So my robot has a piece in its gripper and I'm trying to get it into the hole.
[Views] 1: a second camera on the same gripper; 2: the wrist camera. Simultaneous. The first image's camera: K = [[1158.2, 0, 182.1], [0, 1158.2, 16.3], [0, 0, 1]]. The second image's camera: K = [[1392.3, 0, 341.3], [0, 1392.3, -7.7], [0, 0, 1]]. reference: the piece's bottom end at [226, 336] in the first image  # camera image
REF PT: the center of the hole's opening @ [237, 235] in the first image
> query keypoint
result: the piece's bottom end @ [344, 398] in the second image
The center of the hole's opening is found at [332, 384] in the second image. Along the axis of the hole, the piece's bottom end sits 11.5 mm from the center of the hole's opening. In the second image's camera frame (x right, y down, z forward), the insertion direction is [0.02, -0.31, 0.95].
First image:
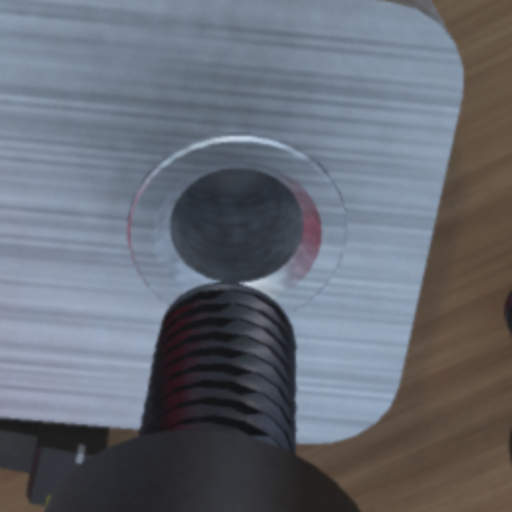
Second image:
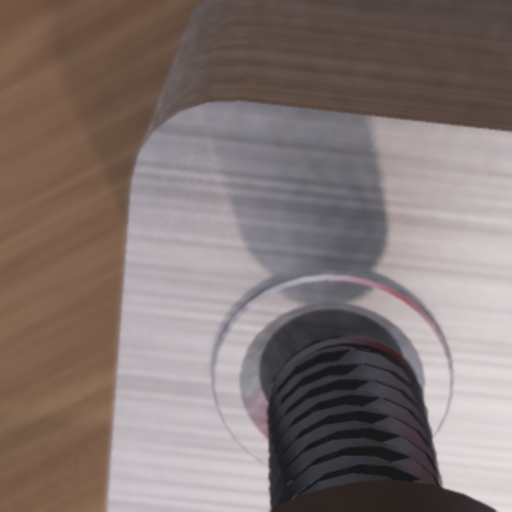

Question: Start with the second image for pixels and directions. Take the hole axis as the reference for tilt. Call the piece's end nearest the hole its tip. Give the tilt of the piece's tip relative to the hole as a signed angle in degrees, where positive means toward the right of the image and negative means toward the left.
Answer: -5°

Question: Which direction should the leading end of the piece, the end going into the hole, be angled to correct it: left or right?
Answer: right

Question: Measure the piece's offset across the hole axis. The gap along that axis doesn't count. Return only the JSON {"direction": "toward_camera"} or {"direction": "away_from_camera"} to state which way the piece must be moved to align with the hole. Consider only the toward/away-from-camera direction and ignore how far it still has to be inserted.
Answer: {"direction": "away_from_camera"}

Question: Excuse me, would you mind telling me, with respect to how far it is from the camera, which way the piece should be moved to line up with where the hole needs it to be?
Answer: Farther from the camera

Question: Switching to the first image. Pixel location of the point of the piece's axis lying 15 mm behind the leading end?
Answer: [218, 428]

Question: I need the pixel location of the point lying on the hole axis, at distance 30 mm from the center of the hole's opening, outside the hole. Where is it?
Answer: [250, 403]

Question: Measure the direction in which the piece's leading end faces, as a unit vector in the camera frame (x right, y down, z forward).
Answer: [0.09, -0.37, 0.93]

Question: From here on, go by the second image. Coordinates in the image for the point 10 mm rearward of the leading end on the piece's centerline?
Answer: [352, 461]

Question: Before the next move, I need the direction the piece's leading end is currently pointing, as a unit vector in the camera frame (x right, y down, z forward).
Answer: [-0.07, -0.31, 0.95]

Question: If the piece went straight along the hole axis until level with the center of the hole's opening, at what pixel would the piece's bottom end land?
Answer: [346, 336]

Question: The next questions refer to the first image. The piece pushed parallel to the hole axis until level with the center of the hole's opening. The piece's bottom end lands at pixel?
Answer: [223, 278]

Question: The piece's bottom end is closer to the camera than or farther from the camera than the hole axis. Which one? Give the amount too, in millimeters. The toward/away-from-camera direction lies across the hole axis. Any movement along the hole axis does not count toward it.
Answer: 6 mm farther

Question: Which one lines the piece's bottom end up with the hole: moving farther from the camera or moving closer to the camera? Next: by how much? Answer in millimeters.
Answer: 6 mm closer
